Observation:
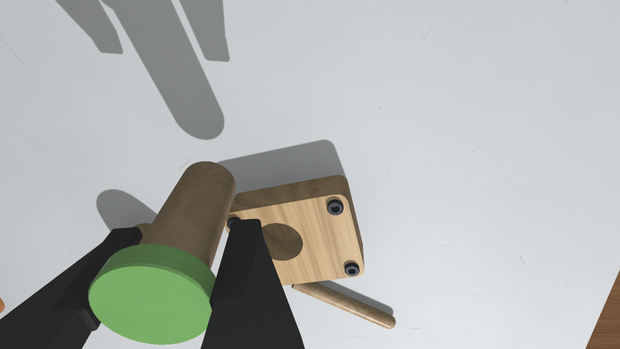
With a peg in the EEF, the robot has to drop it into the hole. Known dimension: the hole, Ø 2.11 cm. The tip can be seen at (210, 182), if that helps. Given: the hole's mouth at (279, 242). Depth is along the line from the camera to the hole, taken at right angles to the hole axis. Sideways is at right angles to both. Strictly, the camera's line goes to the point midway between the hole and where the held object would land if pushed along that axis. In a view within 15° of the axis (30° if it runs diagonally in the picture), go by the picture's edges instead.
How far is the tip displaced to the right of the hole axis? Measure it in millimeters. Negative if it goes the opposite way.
-36.3
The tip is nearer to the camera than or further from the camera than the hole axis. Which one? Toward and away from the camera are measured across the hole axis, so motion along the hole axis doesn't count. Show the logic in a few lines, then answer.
Tip at (210, 182), hole at (279, 242)
Gap along the axis ≈ 2.5 mm
Pushed straight in, it lands at (212, 179)
Its miss has a component of 31.5 px nearer to the camera
Scale that way ≈ 1.9 px/mm
Offset = 31.5 / 1.9 = 16.6 mm
So: Nearer
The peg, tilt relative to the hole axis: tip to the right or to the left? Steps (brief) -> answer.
Tip at (210, 182)
50 mm back along its center line: (164, 280)
If it were straight, that would be at (140, 276)
The difference has a component of 24.3 px to the right
At about 3.95 px/mm, that's 24.3 / 3.95 = 6.2 mm
Its tail end leans asin(6.2 / 50) = 7° that way, so its tip points to the left
So: Left
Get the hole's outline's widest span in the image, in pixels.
48 px
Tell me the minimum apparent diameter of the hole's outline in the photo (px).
37 px
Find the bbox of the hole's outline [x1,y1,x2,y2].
[255, 223, 302, 260]
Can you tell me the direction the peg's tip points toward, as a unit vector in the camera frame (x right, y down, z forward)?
[-0.03, -0.50, 0.87]
